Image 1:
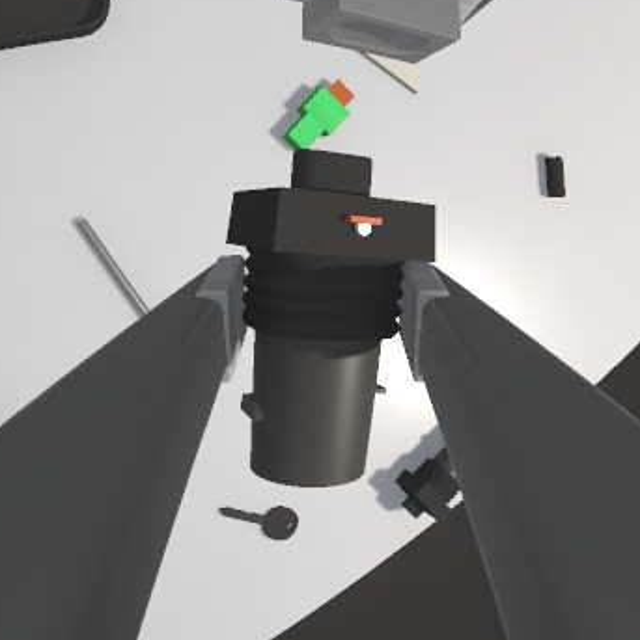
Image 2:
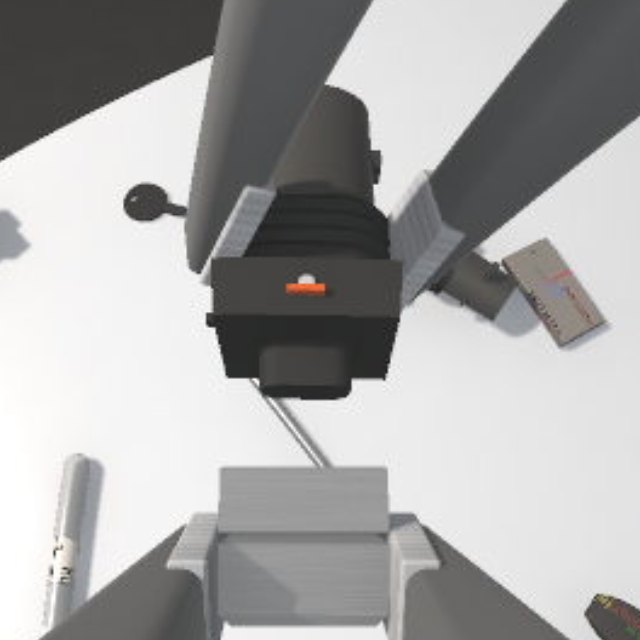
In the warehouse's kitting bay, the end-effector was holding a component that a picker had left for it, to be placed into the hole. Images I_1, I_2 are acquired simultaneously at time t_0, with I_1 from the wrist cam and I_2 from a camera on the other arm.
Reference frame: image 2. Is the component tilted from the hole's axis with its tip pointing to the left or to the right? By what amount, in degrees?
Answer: 0.6° left

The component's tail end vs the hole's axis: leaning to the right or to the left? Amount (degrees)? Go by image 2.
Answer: 0.6° right

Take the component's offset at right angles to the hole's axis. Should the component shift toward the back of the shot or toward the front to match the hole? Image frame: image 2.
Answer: Toward the front

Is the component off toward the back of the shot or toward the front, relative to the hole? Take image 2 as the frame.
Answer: Toward the back

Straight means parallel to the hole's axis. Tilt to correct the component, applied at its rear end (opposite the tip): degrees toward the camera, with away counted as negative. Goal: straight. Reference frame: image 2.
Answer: 7.4°

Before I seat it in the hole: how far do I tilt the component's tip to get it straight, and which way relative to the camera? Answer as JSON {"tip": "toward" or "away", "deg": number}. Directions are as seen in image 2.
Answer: {"tip": "away", "deg": 7.4}

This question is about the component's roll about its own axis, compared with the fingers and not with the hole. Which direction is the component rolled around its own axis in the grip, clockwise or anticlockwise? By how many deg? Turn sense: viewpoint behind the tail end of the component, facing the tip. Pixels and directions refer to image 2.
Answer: 24.7° clockwise

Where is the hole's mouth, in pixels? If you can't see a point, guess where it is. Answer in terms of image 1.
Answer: (381, 39)

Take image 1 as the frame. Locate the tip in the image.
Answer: (333, 154)

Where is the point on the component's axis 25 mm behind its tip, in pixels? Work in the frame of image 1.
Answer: (324, 274)

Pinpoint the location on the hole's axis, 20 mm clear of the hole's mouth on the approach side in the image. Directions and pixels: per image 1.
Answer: (381, 140)

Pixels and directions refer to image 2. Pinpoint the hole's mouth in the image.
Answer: (304, 474)

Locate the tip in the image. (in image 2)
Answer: (305, 392)

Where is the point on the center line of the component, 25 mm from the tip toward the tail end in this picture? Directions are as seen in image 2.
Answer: (307, 276)

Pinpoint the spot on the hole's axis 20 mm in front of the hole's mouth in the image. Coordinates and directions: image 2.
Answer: (305, 353)

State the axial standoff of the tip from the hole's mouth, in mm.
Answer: 18.6

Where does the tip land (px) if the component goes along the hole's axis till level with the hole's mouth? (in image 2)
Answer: (304, 490)

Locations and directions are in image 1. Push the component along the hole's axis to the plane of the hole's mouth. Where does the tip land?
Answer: (334, 71)

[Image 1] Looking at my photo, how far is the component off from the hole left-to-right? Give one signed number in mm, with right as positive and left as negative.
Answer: -9.2 mm

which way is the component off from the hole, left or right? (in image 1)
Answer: left

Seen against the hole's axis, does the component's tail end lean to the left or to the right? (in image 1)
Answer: left

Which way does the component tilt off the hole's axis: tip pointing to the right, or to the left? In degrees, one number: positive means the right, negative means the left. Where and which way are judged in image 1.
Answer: 4.0
